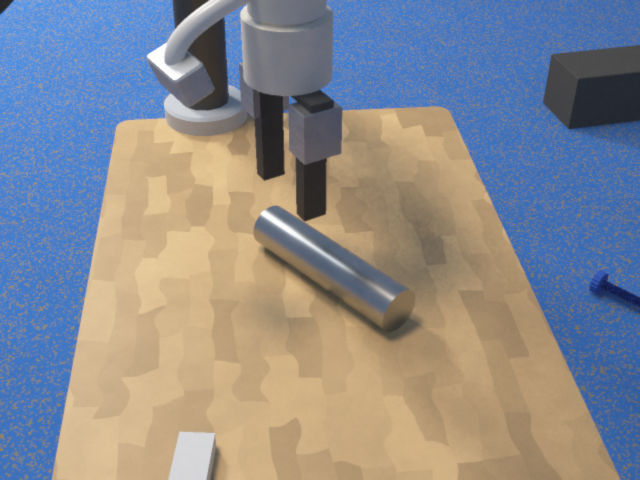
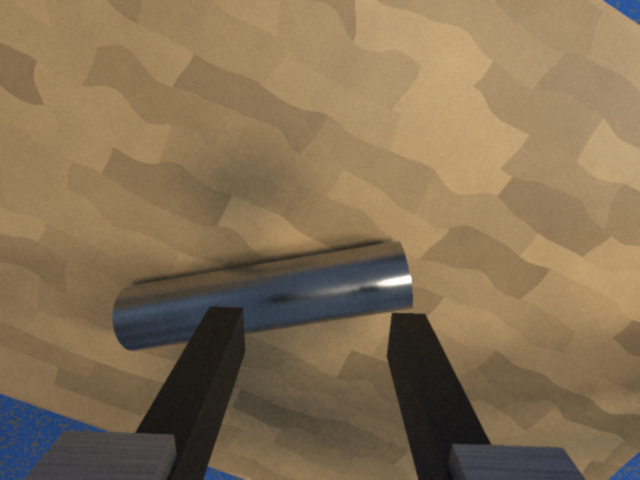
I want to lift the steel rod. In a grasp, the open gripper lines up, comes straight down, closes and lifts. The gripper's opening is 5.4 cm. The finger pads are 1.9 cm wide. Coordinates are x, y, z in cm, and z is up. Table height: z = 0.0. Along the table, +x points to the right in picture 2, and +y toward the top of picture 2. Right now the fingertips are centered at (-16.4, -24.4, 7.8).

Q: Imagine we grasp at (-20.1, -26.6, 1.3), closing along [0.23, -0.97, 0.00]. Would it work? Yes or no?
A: Yes
